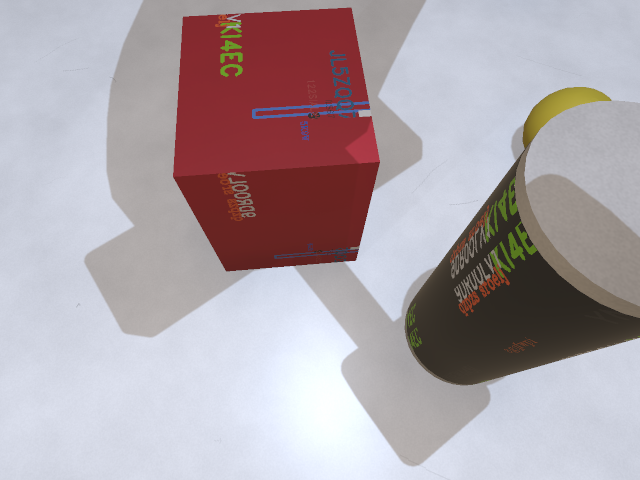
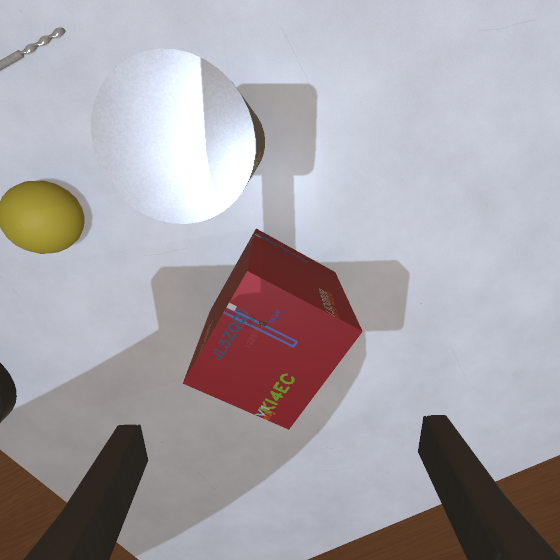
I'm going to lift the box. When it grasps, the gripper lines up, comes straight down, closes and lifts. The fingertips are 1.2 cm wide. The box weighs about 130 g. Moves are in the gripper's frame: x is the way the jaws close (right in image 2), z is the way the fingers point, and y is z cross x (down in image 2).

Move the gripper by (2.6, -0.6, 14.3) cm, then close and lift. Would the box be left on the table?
Yes.
